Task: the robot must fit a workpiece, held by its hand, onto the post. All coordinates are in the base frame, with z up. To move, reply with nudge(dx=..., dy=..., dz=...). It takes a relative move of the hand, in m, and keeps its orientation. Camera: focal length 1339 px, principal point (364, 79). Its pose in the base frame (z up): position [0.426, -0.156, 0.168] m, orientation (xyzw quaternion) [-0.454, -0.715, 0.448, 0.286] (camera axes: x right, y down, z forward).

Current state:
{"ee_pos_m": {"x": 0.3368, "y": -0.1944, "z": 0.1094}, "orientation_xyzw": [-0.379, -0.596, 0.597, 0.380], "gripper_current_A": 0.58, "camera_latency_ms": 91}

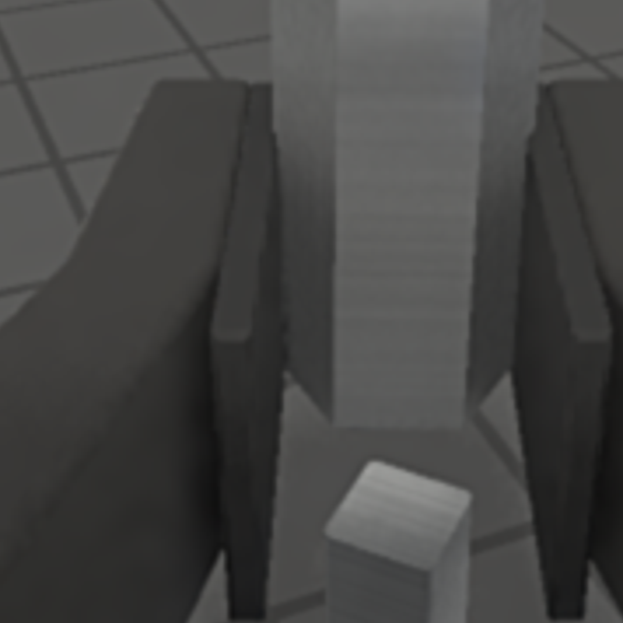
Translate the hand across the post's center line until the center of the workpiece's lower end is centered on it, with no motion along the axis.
nudge(dx=0.0039, dy=0.0022, dz=0.0000)
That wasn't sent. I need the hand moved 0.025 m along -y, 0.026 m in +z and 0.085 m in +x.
nudge(dx=0.0850, dy=-0.0250, dz=0.0260)
